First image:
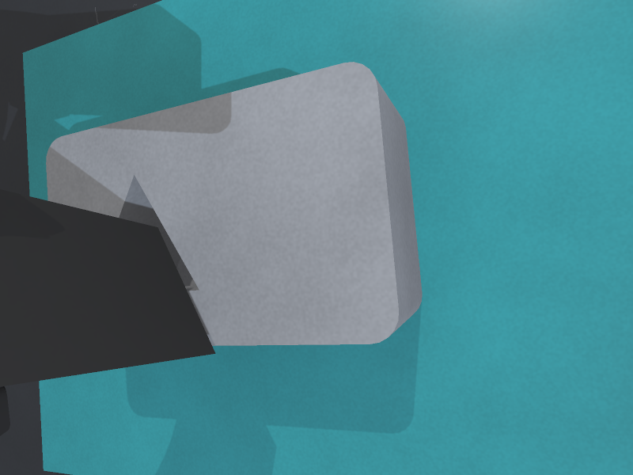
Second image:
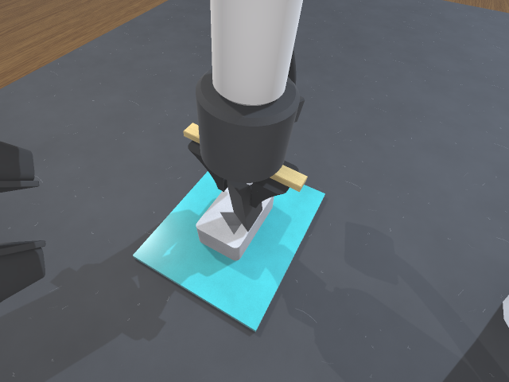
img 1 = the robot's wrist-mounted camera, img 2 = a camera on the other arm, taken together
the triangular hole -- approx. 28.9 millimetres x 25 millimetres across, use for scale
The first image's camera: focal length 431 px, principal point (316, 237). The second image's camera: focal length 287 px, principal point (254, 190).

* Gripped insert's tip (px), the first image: (155, 310)
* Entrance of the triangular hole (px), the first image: (139, 253)
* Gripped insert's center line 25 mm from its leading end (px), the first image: (26, 310)
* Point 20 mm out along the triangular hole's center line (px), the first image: (48, 255)
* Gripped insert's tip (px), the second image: (248, 217)
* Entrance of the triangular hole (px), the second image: (234, 219)
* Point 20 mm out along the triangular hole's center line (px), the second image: (233, 207)
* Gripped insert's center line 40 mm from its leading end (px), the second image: (243, 190)
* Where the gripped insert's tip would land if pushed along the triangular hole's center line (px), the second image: (248, 219)
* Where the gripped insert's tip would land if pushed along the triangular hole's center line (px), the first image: (167, 307)
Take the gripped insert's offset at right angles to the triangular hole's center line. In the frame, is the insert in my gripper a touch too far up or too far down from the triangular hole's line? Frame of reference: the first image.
down
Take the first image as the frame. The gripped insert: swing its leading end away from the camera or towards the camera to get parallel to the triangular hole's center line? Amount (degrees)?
Away, 0.6°
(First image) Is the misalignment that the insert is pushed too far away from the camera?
No
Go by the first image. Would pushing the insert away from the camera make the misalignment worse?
No
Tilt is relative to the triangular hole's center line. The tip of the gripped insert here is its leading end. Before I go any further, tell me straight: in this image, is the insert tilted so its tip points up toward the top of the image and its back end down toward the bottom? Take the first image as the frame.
No
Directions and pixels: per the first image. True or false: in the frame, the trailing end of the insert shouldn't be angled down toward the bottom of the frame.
False
